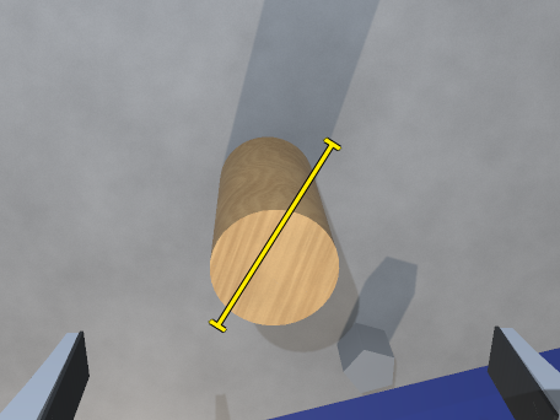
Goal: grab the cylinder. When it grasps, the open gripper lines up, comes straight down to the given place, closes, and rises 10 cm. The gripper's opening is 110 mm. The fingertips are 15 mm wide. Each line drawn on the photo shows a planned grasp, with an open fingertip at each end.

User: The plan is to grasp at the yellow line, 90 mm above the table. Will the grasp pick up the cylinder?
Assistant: Yes
